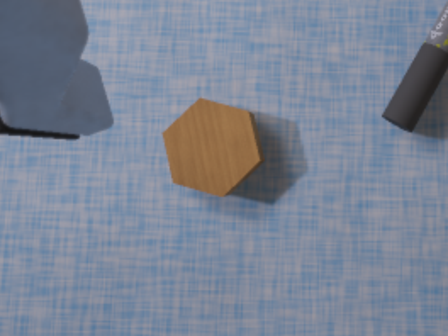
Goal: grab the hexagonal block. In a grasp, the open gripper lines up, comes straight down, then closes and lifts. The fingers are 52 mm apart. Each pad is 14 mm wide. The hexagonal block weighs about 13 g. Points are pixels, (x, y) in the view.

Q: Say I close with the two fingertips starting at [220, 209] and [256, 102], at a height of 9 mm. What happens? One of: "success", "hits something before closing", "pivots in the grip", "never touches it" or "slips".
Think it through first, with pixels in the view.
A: Way in: clear.
The fingers overlap it by 6 mm from their tips.
Width at the pads: 40 mm
Once gripped, the pads press on it head-on.
Weight: about 13 g
Center of mass: [214, 147], 12 mm horizontally from the middle of where it's gripped
The pads can hold that.
Answer: success
